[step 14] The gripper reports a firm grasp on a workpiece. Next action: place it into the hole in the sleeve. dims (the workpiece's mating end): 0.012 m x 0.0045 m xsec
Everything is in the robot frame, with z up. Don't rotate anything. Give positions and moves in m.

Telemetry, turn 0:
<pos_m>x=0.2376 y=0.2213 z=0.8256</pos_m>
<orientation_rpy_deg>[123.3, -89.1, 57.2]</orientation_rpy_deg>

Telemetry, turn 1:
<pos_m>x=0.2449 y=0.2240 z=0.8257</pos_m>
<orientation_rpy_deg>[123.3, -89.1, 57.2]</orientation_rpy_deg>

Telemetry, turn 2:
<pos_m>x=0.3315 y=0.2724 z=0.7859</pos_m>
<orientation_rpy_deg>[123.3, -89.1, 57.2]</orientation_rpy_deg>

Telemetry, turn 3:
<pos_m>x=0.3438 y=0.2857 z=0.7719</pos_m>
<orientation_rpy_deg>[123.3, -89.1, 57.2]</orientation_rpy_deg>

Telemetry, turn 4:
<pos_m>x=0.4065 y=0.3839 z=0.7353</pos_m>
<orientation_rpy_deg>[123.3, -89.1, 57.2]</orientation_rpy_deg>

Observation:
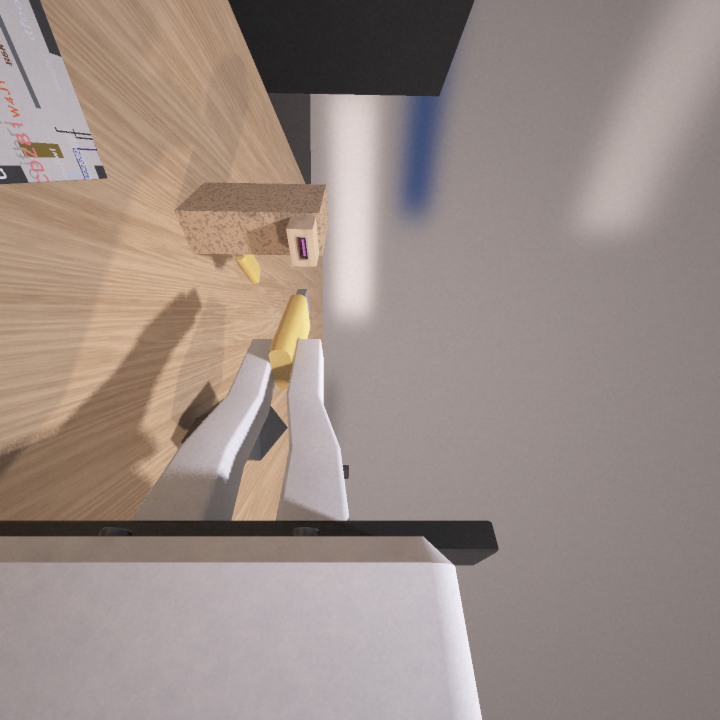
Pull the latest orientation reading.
[123.3, -89.1, 57.2]
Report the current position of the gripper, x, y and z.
x=0.4065 y=0.3839 z=0.7353
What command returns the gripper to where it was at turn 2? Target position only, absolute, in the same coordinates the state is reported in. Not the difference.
x=0.3315 y=0.2724 z=0.7859
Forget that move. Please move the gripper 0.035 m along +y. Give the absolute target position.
x=0.4065 y=0.4189 z=0.7353
